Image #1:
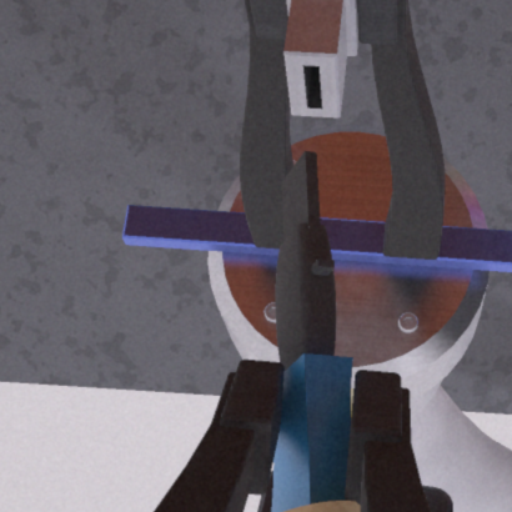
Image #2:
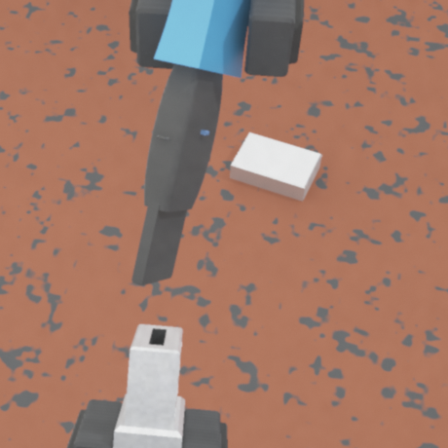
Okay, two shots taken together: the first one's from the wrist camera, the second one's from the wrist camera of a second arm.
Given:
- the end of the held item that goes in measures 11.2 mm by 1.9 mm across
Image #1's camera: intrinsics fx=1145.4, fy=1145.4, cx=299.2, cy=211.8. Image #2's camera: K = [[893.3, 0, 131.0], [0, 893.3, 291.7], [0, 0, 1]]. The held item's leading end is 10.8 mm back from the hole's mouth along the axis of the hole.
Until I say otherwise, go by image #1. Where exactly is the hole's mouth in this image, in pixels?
[313, 87]
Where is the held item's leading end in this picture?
[298, 167]
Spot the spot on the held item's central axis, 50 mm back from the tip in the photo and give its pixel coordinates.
[313, 486]
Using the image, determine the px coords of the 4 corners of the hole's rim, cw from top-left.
[302, 65], [319, 66], [322, 109], [307, 108]
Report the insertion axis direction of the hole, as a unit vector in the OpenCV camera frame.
[0.11, -0.88, 0.47]
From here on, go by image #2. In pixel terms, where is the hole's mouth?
[158, 336]
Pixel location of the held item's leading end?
[151, 280]
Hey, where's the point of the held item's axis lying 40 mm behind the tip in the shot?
[208, 27]
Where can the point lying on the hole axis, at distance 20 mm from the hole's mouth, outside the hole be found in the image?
[167, 219]
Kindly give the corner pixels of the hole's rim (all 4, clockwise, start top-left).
[152, 328], [166, 329], [163, 345], [148, 344]
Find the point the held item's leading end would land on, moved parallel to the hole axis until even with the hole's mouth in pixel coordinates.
[147, 344]
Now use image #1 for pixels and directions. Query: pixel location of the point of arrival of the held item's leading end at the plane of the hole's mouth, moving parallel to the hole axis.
[306, 109]
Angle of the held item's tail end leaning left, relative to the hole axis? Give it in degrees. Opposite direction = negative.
-9
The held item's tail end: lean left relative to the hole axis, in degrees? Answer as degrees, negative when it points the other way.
-9
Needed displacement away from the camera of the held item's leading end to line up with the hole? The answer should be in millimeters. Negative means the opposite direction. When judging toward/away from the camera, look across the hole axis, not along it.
-6.6
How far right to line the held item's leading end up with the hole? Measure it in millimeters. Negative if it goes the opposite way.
0.7
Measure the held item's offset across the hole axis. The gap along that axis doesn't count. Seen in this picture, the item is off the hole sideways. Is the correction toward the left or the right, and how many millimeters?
Toward the right, 0.7 mm
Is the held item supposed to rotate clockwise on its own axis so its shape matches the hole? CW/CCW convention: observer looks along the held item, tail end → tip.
No
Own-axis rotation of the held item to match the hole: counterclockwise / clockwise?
Counterclockwise
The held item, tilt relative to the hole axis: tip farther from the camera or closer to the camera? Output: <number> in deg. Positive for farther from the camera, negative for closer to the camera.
-2
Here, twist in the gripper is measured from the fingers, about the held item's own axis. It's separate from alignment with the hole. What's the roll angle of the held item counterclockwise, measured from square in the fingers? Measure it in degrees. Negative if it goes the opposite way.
-20
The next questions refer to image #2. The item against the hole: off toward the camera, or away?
toward the camera
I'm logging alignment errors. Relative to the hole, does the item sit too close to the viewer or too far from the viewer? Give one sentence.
It sits too close to the viewer.
